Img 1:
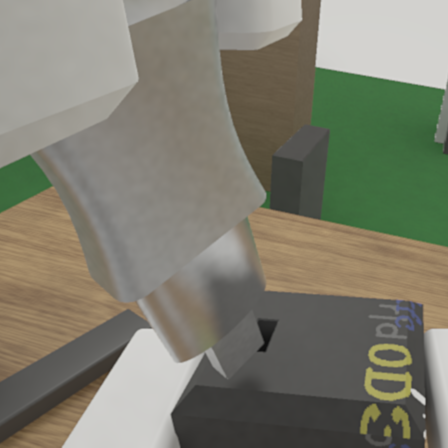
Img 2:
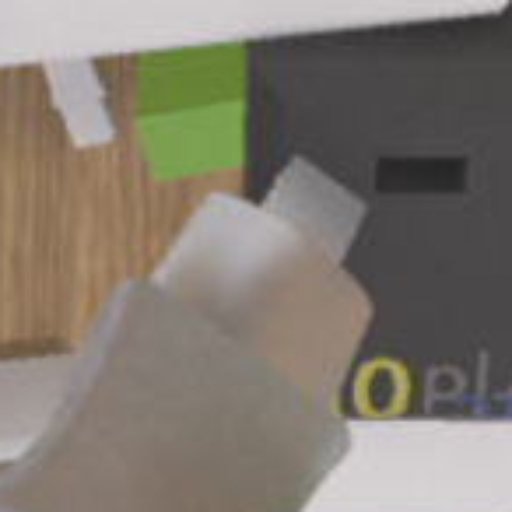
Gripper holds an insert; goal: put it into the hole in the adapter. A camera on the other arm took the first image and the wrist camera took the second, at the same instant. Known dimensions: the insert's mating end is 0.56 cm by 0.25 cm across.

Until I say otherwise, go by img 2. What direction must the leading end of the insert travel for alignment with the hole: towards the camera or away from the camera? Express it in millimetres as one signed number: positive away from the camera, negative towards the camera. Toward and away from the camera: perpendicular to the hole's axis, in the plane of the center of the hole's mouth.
1.7
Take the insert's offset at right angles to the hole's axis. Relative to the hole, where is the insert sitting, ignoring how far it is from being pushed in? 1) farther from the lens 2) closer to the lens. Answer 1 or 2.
2
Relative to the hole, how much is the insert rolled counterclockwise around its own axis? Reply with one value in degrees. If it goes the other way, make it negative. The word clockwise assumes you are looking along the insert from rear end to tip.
-31.3
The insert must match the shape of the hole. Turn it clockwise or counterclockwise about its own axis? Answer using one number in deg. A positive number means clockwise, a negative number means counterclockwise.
-31.3
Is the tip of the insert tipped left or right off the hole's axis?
right
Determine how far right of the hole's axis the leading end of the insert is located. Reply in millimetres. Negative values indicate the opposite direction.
-6.4
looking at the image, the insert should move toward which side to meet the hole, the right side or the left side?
the right side
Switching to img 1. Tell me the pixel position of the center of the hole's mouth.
(261, 334)
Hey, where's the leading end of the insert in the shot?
(239, 355)
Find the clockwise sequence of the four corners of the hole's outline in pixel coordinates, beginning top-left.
(258, 318), (278, 320), (265, 351), (244, 349)
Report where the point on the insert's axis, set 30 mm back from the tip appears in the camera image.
(151, 155)
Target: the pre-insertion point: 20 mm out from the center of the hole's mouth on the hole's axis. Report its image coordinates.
(245, 198)
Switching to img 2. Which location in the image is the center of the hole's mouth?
(420, 176)
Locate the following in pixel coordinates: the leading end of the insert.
(322, 192)
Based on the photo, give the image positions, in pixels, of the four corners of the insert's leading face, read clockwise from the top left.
(297, 153), (368, 205), (347, 230), (276, 179)
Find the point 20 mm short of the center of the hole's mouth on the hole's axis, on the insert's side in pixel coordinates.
(463, 354)
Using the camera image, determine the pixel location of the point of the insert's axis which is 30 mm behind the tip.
(165, 482)
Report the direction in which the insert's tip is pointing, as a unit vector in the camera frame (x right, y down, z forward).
[0.33, -0.40, 0.86]
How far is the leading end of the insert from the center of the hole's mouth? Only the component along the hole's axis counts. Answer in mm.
2.7 mm
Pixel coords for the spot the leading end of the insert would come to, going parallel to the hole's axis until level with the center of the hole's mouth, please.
(319, 171)
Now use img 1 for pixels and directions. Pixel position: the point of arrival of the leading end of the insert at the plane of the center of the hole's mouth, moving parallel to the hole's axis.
(242, 372)
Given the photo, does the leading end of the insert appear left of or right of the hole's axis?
left
